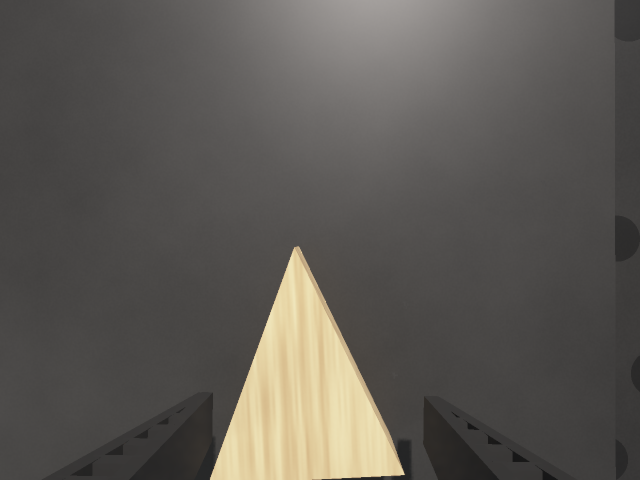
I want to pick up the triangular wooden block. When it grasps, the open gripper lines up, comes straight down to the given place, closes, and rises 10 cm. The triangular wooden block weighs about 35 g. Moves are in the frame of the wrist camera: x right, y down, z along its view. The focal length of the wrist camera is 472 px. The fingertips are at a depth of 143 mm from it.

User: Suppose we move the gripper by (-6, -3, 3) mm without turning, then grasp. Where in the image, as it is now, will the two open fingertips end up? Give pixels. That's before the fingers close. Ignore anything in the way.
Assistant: (196, 403) and (403, 407)

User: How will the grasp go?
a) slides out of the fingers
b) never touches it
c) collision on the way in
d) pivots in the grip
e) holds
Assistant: e

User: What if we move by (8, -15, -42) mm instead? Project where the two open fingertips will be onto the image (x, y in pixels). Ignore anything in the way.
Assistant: (204, 421) and (502, 426)

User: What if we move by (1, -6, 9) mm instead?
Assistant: (223, 388) and (421, 391)

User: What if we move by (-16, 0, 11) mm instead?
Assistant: (172, 404) and (368, 407)

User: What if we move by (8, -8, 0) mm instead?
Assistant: (238, 391) and (449, 394)
